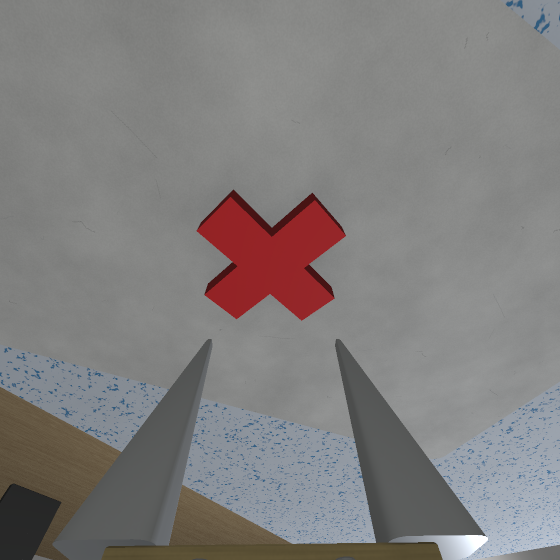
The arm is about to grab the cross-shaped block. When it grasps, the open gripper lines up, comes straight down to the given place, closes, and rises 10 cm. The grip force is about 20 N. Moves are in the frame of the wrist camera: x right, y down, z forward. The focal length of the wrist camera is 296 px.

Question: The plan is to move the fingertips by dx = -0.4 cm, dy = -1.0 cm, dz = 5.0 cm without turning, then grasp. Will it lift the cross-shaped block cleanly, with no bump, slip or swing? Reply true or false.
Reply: false
